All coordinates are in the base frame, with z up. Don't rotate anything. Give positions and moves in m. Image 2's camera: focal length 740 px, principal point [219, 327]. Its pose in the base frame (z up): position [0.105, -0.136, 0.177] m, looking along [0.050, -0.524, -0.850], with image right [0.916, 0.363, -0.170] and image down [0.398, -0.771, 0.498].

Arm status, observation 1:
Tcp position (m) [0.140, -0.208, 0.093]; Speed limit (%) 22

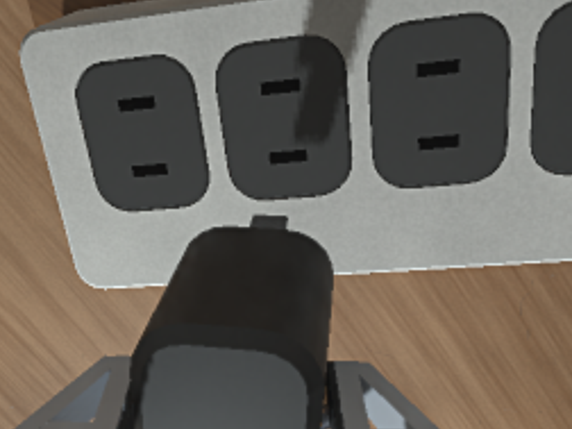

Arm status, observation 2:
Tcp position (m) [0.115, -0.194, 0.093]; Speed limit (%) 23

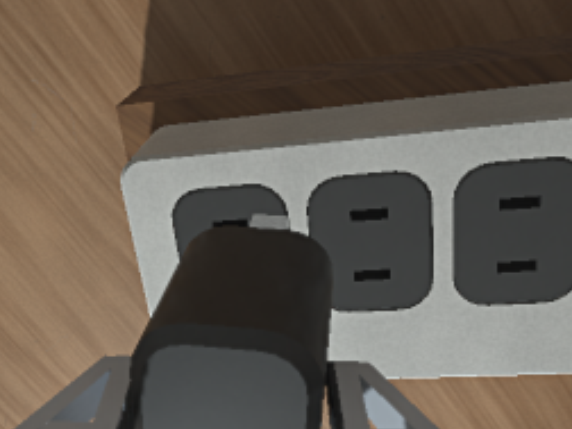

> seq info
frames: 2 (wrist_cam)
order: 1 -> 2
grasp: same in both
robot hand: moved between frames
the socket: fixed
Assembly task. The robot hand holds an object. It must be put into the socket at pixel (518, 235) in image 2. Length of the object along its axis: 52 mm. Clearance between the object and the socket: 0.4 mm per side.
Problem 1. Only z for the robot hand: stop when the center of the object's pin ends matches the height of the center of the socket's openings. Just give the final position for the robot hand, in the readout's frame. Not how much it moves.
[0.115, -0.194, 0.082]
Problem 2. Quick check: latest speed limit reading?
23%
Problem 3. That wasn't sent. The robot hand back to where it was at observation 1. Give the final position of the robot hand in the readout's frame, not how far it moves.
[0.140, -0.208, 0.093]
